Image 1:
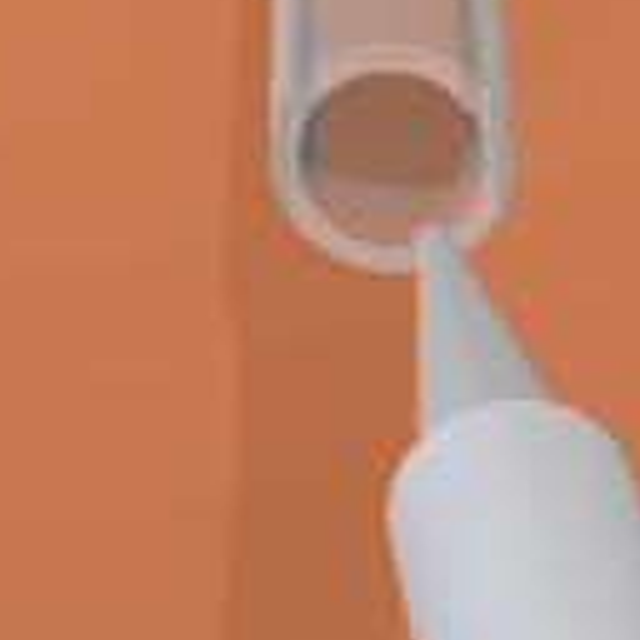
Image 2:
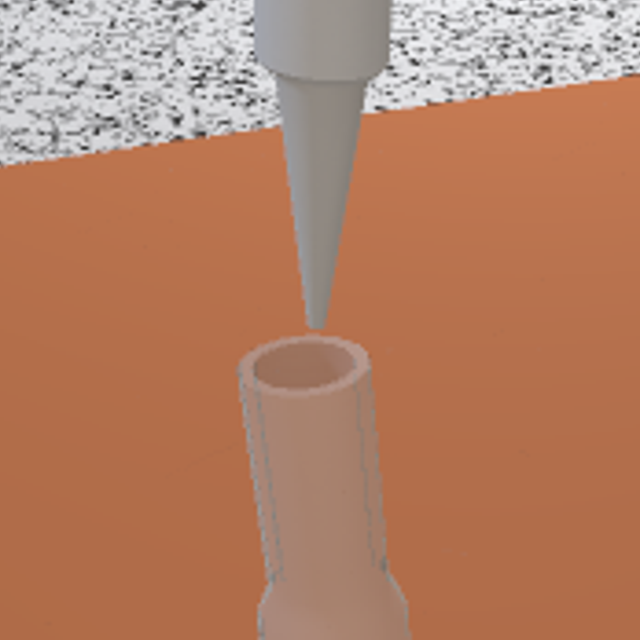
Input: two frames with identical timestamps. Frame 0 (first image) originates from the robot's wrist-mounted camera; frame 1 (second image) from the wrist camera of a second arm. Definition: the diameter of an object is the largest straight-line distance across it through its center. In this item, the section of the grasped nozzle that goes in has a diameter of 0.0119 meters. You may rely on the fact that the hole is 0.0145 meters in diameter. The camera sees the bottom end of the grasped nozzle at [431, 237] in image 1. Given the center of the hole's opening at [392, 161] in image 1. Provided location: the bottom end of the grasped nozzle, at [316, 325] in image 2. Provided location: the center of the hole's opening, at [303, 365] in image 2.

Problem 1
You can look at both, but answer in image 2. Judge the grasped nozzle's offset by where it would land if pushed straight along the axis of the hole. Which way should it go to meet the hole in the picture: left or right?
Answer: Left
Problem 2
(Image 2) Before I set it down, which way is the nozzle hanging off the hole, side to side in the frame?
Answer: Right
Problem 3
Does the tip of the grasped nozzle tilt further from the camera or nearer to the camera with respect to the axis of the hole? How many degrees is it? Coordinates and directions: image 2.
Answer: 1.1° further
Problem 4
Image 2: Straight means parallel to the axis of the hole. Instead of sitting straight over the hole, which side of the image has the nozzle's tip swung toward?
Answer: Left
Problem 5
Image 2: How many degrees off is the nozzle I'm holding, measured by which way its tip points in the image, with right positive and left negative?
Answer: -6.7°
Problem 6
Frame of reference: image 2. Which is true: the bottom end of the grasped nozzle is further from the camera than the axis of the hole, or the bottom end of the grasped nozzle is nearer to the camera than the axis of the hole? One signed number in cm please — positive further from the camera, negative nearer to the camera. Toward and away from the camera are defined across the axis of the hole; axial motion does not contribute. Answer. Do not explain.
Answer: -0.3
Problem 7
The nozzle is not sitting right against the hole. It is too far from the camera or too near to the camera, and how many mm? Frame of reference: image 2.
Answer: Too near to the camera, by 3 mm.
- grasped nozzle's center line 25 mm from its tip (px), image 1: [484, 417]
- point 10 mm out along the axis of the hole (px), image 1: [394, 226]
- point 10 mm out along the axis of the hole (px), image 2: [296, 299]
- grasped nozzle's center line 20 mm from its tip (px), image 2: [319, 184]
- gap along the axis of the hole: 0.7 cm
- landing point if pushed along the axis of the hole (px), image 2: [321, 372]
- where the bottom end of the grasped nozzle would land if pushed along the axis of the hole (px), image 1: [428, 190]
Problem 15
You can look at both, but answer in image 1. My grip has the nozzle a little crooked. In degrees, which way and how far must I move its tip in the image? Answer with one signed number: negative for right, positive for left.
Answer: -6.8°
